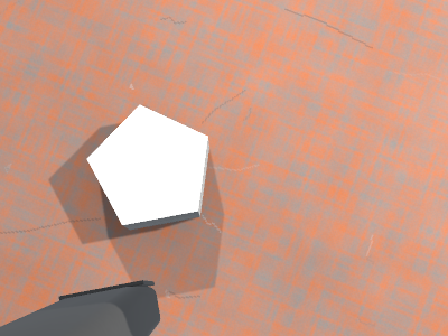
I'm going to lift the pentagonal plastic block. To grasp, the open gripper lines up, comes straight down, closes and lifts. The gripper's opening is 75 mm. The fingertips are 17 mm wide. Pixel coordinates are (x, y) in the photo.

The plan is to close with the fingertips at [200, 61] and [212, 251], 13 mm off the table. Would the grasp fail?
No
